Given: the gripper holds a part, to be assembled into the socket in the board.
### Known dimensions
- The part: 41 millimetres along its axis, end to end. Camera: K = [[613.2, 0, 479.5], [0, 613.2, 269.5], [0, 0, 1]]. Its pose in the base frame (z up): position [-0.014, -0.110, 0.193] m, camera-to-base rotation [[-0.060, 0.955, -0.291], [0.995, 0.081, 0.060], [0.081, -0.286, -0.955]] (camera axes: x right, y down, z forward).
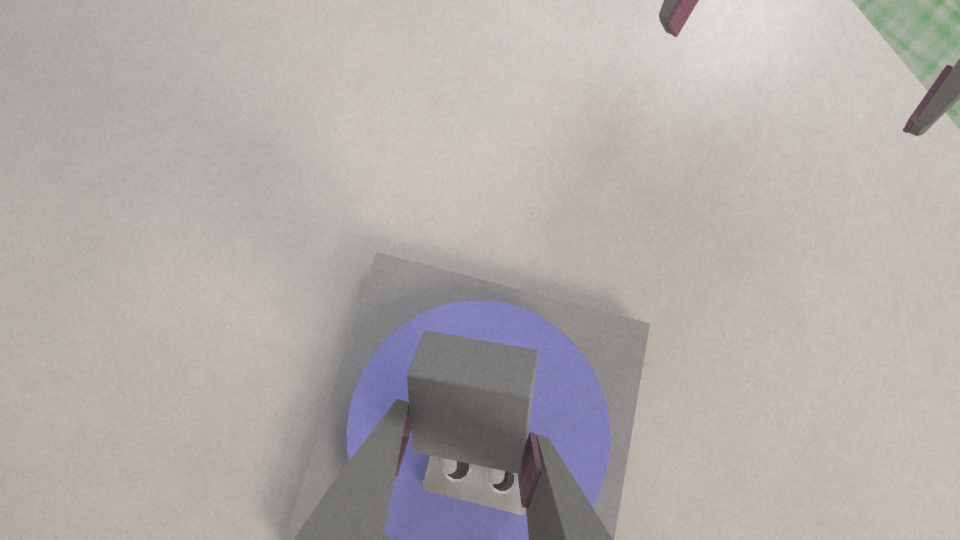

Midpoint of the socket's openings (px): (480, 472)
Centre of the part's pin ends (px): (471, 470)
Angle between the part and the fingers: 65°
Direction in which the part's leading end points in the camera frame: [-0.03, 0.76, 0.65]

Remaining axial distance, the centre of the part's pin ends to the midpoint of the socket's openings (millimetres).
Hard to tell when looking along the axis: probably 0 to 9 mm. A side view would settle it.
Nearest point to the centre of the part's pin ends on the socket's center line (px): (481, 473)
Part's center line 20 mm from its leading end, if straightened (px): (477, 473)
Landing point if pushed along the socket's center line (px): (470, 470)

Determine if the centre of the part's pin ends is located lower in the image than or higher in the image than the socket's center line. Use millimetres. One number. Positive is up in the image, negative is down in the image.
0.6

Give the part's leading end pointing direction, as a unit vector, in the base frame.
[0.53, 0.08, -0.84]

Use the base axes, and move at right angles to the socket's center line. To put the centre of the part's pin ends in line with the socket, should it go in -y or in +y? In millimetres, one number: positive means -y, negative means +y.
-2.5

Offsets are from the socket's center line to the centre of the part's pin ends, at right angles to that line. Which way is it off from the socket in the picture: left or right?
Left

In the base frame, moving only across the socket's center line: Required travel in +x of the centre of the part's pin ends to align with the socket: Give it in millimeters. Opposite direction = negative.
0.4

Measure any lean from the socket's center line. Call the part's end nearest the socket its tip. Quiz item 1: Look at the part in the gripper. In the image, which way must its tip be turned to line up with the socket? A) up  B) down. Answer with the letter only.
A

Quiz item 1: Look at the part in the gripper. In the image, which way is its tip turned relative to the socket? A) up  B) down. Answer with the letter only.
B

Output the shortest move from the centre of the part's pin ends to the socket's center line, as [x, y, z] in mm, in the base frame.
[0.4, 2.5, 0.0]

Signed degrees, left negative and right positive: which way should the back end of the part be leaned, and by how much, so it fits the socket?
+2°

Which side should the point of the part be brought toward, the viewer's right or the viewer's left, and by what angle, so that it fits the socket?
The viewer's left, 2°
